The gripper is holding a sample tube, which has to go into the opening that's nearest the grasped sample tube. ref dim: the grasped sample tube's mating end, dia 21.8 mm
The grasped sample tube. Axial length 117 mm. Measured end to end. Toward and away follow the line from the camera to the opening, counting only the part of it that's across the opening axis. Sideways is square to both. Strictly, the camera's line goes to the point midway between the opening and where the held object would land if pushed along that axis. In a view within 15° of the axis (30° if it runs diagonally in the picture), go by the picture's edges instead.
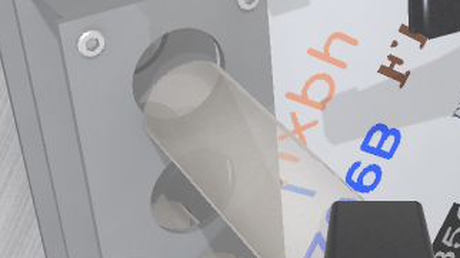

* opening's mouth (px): (180, 76)
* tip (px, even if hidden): (185, 101)
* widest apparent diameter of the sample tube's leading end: 88 px
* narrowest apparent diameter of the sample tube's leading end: 64 px
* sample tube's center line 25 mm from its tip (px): (243, 159)
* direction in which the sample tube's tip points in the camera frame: [-0.60, -0.46, 0.66]
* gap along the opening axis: 1.3 mm
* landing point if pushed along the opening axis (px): (183, 99)
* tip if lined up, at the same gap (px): (183, 78)
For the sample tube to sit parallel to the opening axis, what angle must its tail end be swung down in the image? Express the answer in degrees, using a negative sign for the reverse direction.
-4
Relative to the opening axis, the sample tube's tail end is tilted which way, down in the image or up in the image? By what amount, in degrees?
4° down
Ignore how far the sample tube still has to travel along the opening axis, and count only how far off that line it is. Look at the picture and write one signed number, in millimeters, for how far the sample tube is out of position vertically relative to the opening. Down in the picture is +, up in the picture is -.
+3.6 mm
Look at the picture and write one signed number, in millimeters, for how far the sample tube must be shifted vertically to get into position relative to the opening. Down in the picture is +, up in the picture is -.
-3.6 mm
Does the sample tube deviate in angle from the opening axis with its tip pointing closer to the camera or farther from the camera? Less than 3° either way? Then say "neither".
closer
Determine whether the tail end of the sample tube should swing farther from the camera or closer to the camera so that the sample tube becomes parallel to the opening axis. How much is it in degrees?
5° closer
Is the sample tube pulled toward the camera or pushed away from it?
pushed
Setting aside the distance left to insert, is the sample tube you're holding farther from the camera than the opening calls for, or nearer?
Farther
